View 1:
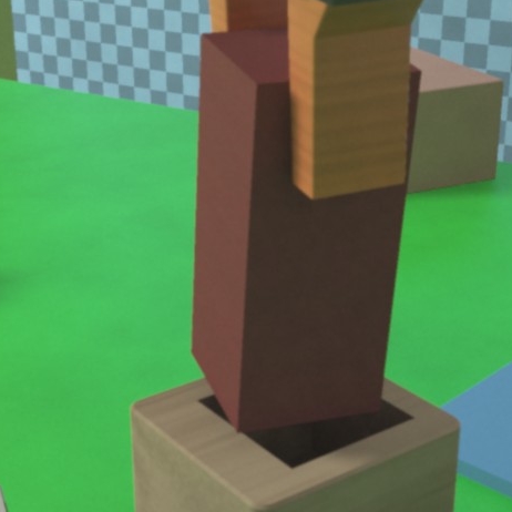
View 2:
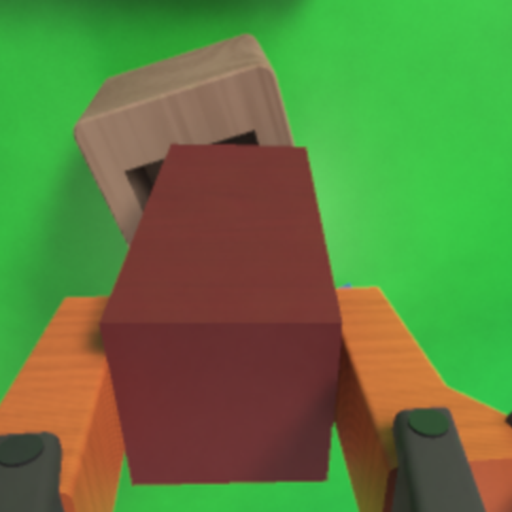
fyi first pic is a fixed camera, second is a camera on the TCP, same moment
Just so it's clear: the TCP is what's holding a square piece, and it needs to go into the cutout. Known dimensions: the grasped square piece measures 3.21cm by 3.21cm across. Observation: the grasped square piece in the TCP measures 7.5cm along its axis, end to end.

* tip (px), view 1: x=281, y=380
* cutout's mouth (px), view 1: x=303, y=409
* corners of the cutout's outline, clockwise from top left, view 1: x=196, y=400, x=313, y=358, x=415, y=417, x=292, y=469
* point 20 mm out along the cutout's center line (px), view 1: x=305, y=326
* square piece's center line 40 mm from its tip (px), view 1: x=294, y=216
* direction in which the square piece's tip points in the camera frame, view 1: [-0.01, 0.89, 0.46]
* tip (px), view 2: x=240, y=208
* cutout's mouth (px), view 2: x=212, y=212
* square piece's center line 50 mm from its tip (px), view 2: x=233, y=318
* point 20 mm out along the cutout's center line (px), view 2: x=214, y=245
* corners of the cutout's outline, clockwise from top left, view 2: x=123, y=171, x=254, y=129, x=291, y=248, x=176, y=284
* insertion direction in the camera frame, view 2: [-0.14, -0.56, 0.82]
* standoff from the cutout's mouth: 4 mm
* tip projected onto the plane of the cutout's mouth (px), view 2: x=240, y=203
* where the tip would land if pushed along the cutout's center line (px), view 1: x=281, y=395

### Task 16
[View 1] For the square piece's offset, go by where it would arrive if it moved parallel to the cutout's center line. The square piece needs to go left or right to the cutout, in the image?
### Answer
Right

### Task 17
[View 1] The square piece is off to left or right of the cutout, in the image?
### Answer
Left

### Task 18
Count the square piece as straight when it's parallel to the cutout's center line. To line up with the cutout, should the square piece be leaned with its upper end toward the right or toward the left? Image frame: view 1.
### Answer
Its upper end should be leaned toward the left.

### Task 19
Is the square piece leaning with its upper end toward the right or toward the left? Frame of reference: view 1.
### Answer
Its upper end is leaning toward the right.

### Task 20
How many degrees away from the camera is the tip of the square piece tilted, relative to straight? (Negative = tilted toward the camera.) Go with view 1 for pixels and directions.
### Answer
4°

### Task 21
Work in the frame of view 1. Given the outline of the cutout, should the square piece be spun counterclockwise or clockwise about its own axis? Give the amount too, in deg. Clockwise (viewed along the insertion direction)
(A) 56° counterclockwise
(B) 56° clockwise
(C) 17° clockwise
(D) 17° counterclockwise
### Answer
D

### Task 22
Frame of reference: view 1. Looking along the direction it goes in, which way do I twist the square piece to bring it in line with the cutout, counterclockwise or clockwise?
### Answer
Twist it 17° counterclockwise.

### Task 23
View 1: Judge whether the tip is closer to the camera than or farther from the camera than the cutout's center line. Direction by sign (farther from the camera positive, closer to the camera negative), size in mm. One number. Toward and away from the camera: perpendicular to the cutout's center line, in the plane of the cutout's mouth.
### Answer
6

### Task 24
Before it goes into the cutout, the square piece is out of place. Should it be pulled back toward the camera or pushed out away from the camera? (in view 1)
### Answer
Pulled back

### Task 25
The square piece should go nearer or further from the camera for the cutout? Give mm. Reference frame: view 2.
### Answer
Further, 2 mm.

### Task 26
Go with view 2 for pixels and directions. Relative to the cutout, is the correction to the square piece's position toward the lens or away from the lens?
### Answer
Away from the lens

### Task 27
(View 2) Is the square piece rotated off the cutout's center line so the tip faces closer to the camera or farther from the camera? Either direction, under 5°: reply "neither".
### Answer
neither
